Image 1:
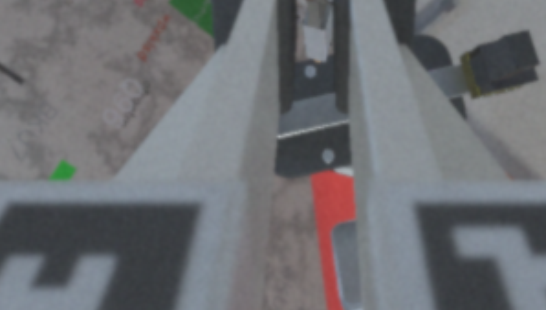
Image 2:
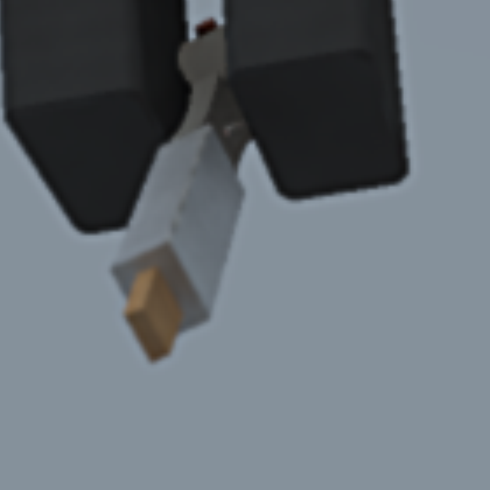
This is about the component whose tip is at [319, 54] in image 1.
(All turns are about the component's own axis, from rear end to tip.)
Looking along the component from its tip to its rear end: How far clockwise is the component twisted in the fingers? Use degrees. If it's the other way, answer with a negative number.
-16

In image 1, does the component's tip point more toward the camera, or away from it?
away
